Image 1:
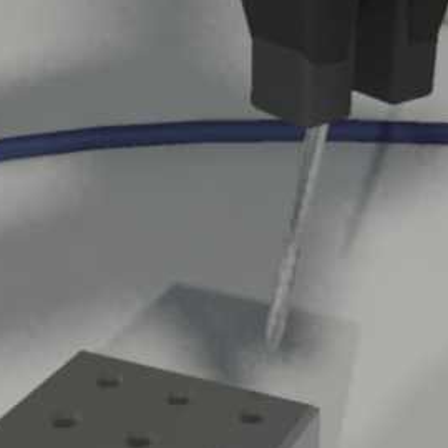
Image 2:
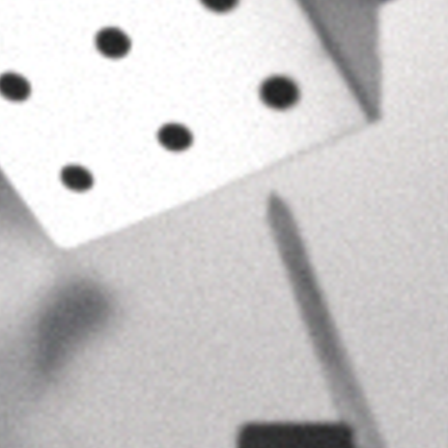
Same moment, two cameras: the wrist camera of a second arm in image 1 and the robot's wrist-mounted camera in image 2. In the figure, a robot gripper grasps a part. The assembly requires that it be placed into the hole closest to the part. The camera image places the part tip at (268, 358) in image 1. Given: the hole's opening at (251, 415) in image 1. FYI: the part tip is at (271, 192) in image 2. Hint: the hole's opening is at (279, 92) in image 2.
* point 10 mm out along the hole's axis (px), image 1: (251, 355)
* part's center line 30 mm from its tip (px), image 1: (314, 141)
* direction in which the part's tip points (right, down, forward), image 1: [-0.22, 0.89, 0.39]
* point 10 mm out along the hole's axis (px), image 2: (272, 147)
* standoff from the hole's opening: 11 mm
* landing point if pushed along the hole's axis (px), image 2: (278, 127)
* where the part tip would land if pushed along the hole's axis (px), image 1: (268, 427)

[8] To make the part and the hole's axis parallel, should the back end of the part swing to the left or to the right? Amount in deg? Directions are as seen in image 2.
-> left, 15°

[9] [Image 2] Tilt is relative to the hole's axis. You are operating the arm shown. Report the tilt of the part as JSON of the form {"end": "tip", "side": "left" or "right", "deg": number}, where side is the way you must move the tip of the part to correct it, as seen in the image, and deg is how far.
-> {"end": "tip", "side": "right", "deg": 15}

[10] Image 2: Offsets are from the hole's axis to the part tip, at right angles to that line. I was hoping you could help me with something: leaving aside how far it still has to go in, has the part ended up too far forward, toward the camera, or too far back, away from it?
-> back

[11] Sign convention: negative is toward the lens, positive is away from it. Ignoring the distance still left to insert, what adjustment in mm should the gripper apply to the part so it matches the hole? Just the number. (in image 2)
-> -4

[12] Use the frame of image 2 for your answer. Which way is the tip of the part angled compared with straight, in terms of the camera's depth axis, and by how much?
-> Away from the camera, 2°

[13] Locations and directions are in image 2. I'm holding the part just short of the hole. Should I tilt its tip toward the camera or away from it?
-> Toward the camera.
